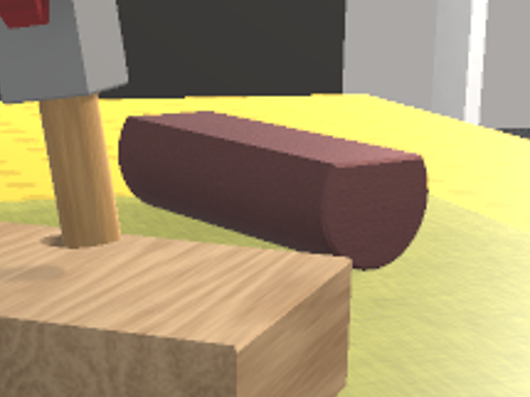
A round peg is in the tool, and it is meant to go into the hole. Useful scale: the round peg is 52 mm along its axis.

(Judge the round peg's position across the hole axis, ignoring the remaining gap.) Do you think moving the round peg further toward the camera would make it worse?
Yes

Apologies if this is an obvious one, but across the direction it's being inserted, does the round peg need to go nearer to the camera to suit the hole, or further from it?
further

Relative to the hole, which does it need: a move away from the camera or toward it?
away

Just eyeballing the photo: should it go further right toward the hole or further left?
It should go further left.

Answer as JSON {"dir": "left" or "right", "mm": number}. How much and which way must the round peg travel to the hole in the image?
{"dir": "left", "mm": 5}

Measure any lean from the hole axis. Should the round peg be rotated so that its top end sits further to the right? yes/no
yes
